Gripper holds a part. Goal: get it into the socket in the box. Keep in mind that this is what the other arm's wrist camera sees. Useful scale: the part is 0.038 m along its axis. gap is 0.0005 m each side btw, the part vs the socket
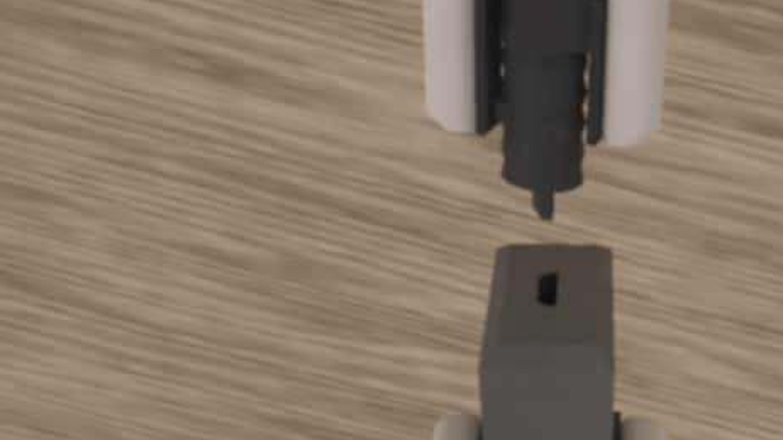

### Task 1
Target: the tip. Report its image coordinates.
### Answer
[541, 212]

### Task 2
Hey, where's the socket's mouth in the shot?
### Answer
[547, 288]

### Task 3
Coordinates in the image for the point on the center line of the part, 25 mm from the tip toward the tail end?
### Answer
[544, 18]

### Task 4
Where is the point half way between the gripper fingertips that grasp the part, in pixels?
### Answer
[542, 134]

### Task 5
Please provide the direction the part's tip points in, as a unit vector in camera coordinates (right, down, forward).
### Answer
[-0.04, 0.90, 0.44]

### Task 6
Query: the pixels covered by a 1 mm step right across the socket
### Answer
7.1

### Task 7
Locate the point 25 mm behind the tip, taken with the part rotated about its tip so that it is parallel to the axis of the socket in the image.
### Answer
[538, 28]

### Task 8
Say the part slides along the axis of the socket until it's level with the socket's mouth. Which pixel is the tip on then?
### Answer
[543, 286]

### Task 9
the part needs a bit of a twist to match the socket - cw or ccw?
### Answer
cw

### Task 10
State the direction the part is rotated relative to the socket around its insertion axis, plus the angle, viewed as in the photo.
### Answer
counterclockwise, 15.7°

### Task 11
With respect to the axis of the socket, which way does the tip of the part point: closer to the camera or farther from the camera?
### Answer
closer

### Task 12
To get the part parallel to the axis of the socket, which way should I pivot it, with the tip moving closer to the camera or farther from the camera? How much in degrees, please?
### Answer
farther, 10.6 deg

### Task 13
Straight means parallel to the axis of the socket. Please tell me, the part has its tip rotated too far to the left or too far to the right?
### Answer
Too far to the left.

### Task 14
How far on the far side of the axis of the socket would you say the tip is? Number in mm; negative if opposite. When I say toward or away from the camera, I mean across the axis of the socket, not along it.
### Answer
0.6

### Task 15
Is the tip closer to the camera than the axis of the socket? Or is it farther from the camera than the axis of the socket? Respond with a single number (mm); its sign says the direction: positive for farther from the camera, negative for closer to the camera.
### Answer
0.6

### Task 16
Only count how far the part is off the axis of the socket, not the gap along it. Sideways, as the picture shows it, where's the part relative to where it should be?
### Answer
Too far left

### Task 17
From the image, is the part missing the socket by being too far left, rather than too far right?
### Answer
Yes

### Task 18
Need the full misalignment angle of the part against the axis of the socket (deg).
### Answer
10.7 deg
